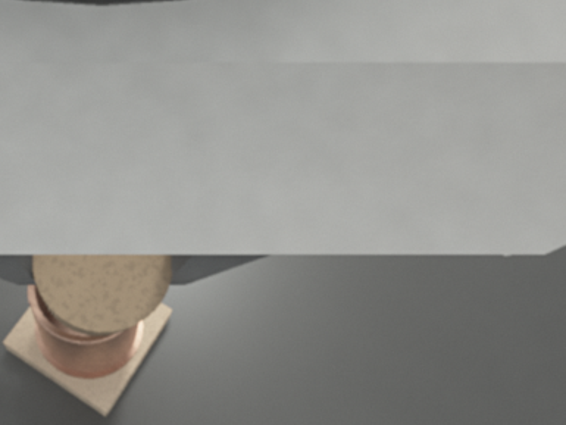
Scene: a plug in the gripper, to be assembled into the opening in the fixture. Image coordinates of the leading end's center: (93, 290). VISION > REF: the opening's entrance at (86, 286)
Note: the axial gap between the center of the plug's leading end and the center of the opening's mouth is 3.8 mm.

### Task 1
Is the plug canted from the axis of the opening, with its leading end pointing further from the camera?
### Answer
yes
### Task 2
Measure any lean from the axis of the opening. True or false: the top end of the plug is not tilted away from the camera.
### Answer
True
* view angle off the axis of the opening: 23°
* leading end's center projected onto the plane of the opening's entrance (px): (94, 295)
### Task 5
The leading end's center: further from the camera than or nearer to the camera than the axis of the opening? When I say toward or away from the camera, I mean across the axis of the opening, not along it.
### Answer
nearer
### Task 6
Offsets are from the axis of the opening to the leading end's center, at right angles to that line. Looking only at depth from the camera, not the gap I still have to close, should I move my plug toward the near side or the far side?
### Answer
Toward the far side.
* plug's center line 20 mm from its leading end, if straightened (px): (92, 261)
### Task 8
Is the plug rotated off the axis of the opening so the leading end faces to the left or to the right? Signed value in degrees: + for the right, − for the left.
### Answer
-4
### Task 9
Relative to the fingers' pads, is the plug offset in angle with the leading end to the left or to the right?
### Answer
left
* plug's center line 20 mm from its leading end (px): (98, 275)
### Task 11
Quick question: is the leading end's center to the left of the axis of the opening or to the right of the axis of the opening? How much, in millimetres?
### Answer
2 mm right
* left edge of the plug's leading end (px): (54, 292)
